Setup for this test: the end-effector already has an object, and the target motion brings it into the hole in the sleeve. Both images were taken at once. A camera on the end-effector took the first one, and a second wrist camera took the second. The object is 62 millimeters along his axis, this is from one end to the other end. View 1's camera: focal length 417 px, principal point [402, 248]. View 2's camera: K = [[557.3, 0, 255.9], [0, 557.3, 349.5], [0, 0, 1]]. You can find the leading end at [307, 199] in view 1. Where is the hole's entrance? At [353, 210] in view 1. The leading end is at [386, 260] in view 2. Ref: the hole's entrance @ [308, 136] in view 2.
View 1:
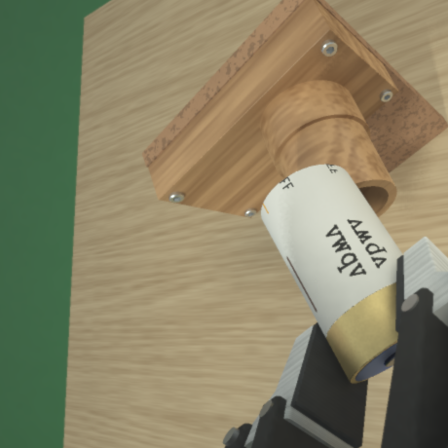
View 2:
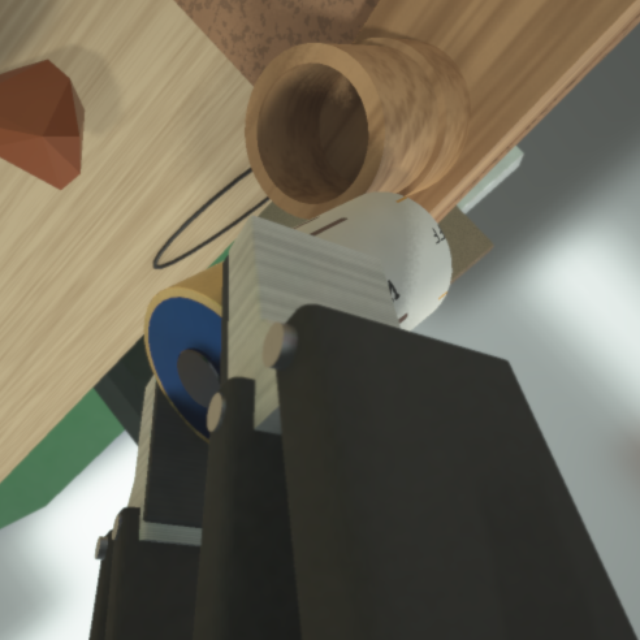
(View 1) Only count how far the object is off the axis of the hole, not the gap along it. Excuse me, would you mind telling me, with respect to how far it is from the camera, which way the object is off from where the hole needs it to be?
Too near the camera
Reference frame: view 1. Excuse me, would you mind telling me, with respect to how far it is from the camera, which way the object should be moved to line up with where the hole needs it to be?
Farther from the camera
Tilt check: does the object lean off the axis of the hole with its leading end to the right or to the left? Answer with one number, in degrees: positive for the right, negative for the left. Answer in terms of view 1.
-6
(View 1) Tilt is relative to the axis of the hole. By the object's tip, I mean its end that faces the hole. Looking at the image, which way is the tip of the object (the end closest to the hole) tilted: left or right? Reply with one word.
left
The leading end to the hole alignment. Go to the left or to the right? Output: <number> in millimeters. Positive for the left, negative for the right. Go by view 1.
-13.9
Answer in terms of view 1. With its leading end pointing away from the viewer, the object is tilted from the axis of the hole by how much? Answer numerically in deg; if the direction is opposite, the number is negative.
4
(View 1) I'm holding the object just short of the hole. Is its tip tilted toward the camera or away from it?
Away from the camera.
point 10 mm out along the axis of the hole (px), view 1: [362, 229]
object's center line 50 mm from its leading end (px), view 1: [381, 320]
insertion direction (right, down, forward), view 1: [-0.44, -0.84, 0.31]
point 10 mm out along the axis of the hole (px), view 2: [286, 140]
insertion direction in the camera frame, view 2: [0.61, -0.36, 0.70]
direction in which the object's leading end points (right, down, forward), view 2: [0.66, -0.43, 0.61]
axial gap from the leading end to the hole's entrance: 5.7 mm
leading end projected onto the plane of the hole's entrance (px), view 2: [397, 254]
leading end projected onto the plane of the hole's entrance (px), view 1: [301, 185]
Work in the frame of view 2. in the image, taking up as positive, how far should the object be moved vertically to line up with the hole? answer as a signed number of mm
+34.2 mm
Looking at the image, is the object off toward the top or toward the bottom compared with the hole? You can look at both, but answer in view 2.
It's off toward the bottom of the image.
